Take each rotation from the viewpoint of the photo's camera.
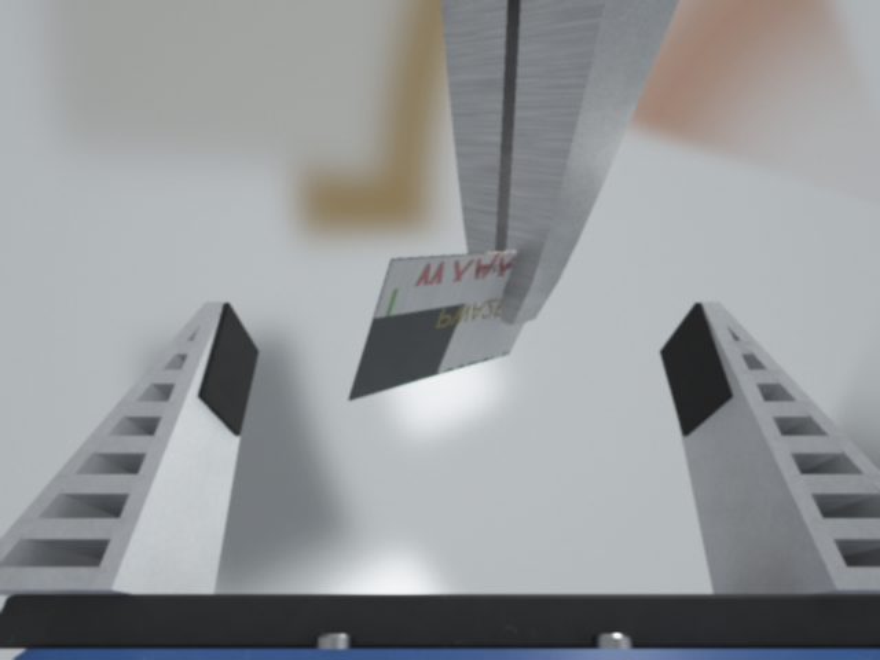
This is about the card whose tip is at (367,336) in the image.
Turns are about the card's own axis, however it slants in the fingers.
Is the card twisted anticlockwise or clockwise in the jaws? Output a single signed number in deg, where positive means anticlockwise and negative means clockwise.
-19

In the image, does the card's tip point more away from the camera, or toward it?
toward
